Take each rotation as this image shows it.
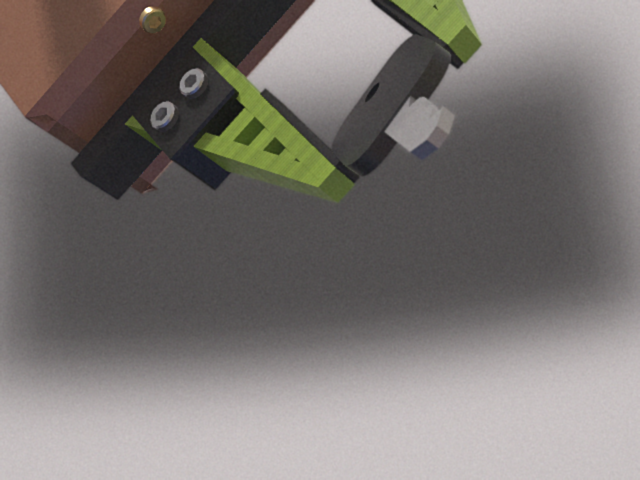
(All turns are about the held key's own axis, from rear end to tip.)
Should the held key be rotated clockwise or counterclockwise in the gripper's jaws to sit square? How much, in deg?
clockwise, 7 degrees

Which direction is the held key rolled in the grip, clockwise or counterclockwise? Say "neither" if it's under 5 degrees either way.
counterclockwise
